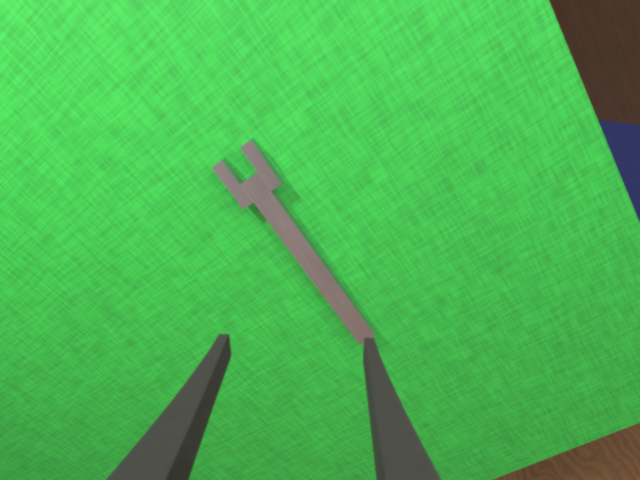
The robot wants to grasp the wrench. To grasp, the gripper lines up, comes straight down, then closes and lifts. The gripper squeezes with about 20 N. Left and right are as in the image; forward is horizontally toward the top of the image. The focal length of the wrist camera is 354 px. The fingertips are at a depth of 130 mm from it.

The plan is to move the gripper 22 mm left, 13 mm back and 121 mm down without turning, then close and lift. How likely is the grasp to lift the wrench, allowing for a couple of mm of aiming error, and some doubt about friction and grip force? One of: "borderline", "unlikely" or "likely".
unlikely

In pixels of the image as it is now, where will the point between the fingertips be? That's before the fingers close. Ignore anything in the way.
[280, 243]

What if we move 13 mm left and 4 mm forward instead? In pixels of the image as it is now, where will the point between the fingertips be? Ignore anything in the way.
[261, 335]
